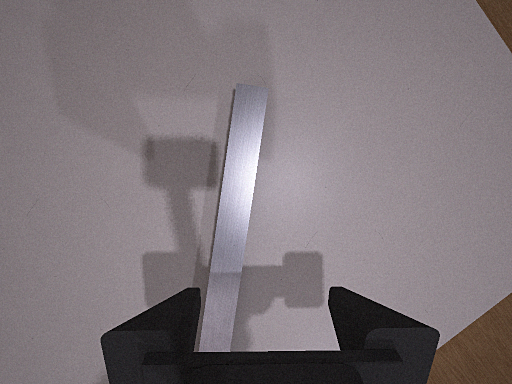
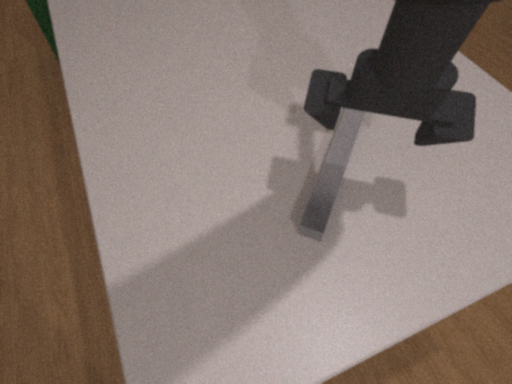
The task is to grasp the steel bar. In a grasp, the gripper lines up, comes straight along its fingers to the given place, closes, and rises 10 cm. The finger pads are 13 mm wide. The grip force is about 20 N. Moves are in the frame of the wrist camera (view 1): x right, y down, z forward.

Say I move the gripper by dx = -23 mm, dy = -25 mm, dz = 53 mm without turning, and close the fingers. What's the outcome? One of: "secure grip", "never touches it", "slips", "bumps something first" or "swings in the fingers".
secure grip

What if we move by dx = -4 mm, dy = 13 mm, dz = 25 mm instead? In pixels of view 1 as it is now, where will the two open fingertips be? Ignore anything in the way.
(202, 303) and (312, 302)

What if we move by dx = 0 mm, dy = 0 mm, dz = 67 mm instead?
(217, 264) and (306, 264)

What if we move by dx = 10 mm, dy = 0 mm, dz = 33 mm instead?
(226, 277) and (330, 277)

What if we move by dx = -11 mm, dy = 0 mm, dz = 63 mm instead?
(203, 265) and (293, 264)

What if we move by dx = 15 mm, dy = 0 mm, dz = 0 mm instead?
(228, 296) and (355, 295)

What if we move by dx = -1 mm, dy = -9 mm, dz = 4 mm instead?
(199, 278) and (324, 277)

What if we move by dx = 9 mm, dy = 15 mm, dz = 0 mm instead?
(216, 324) and (344, 323)

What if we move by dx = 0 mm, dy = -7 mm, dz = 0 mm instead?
(200, 284) and (328, 283)
